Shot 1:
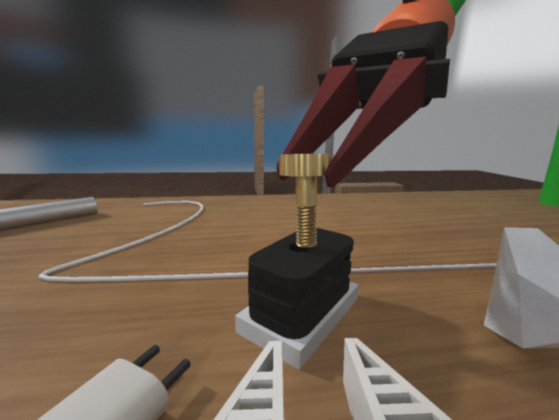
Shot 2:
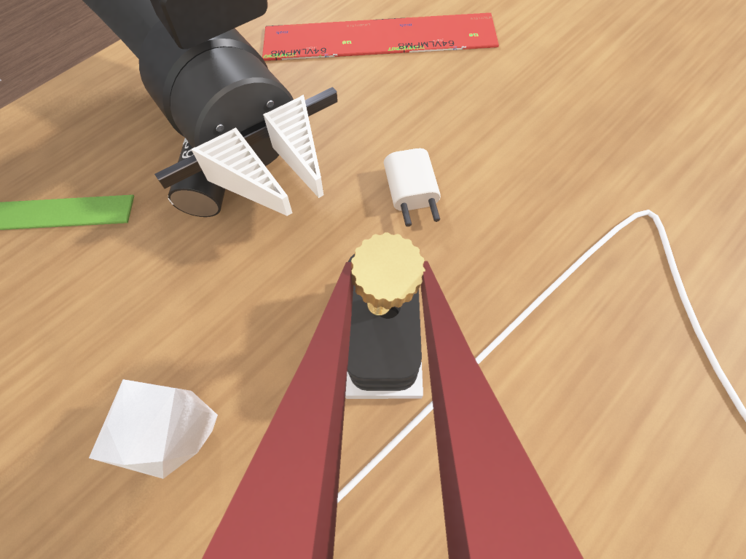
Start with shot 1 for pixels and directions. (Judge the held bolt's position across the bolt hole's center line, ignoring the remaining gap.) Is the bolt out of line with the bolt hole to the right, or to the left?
right
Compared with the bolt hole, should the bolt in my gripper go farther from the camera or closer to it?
It should go farther from the camera.
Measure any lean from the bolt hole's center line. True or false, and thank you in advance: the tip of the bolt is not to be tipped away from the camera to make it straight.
False
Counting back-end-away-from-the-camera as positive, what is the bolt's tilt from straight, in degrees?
6 degrees
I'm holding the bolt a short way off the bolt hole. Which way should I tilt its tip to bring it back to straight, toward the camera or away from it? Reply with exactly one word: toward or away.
away
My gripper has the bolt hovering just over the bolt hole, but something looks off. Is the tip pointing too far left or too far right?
Too far right.
